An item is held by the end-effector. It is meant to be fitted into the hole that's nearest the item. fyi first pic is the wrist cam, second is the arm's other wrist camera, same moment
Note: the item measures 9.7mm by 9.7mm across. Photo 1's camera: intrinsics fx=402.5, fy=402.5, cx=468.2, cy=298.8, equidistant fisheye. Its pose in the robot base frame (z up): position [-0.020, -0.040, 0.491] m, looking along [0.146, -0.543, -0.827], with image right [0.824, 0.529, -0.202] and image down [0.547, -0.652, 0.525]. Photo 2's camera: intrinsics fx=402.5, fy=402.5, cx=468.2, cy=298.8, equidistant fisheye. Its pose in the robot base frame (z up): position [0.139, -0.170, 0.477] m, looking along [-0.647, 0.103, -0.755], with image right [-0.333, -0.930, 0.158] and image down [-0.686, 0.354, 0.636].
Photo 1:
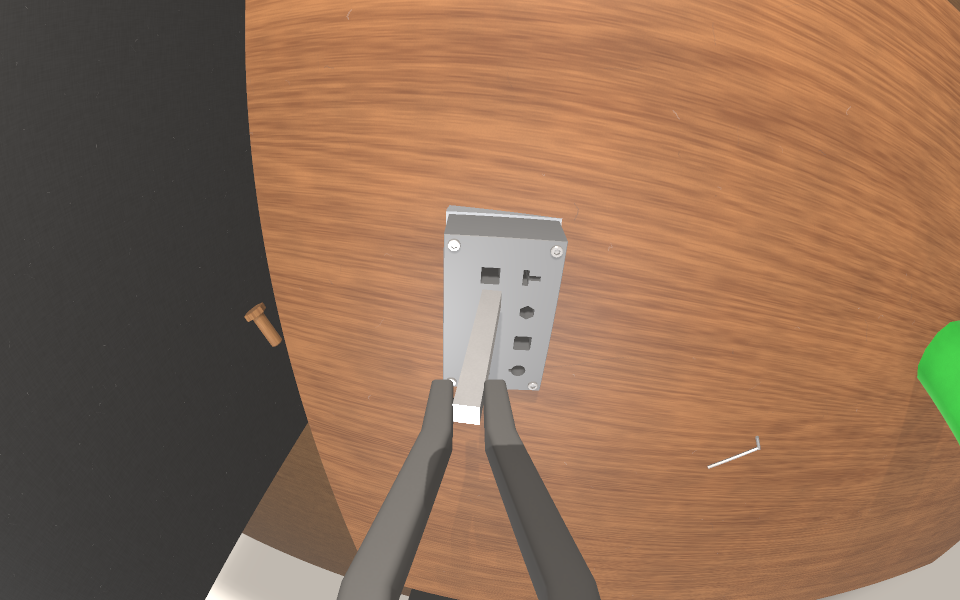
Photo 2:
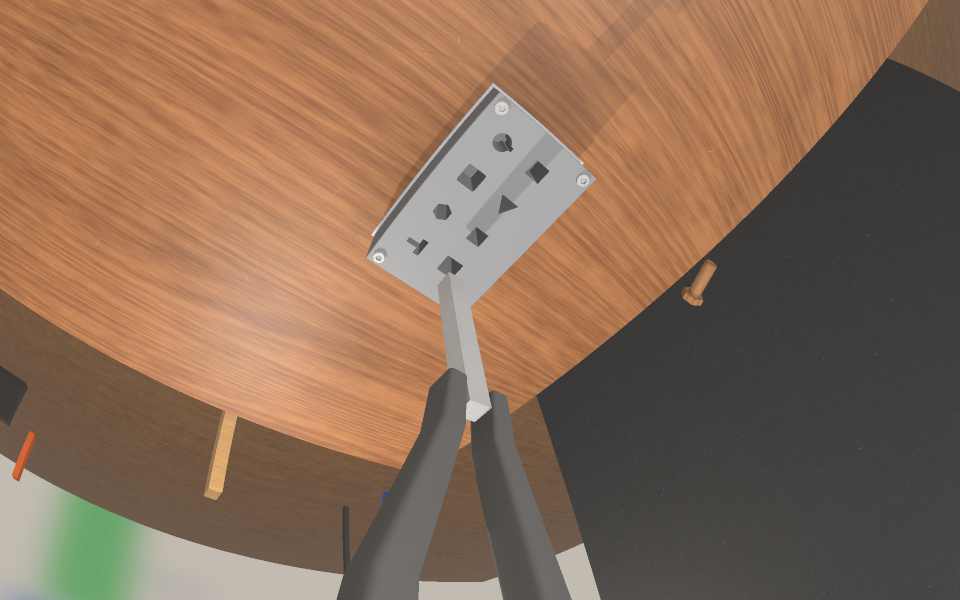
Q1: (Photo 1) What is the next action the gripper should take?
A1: Tilt the item's tail end 7 degrees to the right, pivoting on its leading end. Roll it 2 degrees clockwise, as seen from its tail end. Move the item 0.6 mm to the left and 2.1 mm nearer to the camera. Then push it straight in.

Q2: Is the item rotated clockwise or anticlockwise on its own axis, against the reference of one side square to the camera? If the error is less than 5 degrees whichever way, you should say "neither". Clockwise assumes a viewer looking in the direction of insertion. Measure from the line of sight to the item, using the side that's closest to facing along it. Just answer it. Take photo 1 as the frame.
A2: anticlockwise
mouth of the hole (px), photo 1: [490, 275]
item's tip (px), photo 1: [491, 298]
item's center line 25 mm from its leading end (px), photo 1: [485, 327]
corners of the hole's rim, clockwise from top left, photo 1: [481, 267], [500, 268], [499, 284], [480, 283]
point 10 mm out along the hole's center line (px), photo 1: [490, 285]
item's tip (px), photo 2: [451, 282]
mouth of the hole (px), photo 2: [449, 267]
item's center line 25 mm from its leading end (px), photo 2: [456, 315]
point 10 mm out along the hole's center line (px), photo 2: [449, 276]
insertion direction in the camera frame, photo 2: [-0.03, -0.56, 0.83]
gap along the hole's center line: 19.4 mm
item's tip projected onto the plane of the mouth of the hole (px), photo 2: [451, 263]
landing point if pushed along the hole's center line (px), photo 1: [491, 279]
